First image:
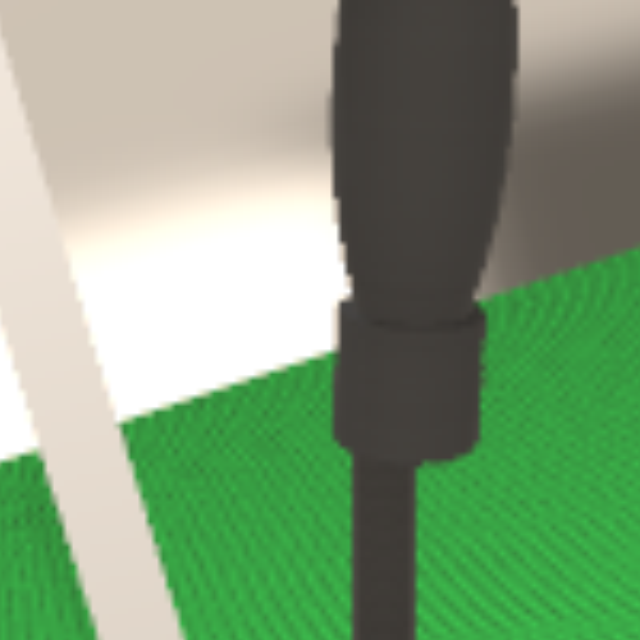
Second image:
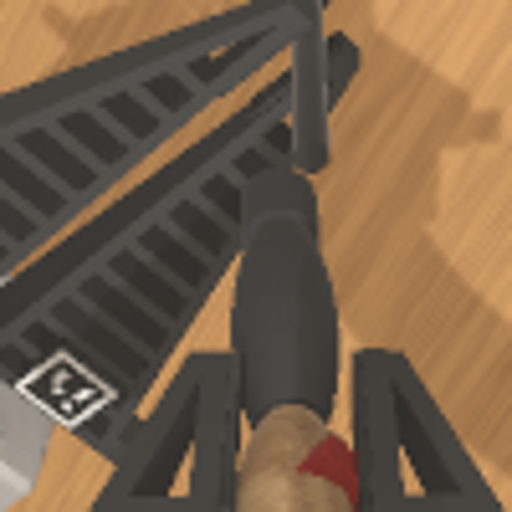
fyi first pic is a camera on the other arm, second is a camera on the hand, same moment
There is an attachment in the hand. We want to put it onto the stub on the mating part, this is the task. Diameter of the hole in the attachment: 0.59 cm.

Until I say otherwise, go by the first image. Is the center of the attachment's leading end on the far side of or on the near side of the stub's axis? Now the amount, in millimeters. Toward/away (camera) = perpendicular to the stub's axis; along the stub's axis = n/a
near side, 8.0 mm

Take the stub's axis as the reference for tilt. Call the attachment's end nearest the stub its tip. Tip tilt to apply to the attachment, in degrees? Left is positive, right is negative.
-3°

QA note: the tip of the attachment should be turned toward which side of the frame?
Right
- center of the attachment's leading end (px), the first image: [404, 439]
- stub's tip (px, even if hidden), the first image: [384, 405]
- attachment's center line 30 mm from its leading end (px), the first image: [426, 42]
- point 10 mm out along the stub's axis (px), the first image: [384, 287]
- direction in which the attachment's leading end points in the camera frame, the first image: [-0.05, 0.98, 0.20]
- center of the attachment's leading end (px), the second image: [278, 199]
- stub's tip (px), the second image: [311, 157]
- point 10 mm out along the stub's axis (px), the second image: [312, 196]
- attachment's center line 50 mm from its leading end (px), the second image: [292, 479]
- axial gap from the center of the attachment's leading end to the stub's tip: 0.4 mm
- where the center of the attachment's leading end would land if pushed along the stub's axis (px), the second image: [278, 197]
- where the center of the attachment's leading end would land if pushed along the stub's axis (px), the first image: [404, 444]
